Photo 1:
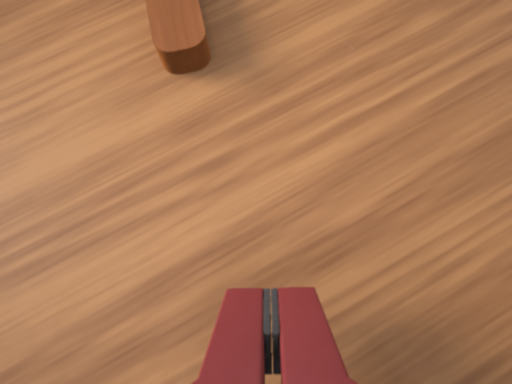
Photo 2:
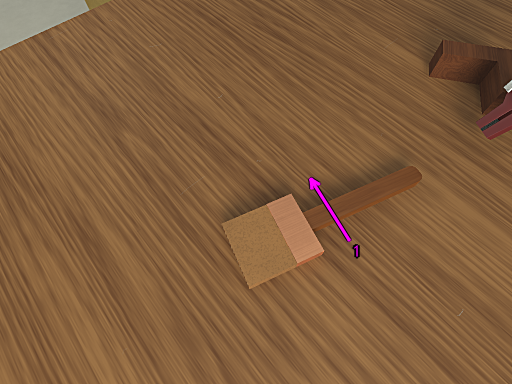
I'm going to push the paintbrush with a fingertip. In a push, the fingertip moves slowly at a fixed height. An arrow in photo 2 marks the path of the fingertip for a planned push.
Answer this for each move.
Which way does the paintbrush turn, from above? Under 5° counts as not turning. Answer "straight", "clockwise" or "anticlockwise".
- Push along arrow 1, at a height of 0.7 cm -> anticlockwise
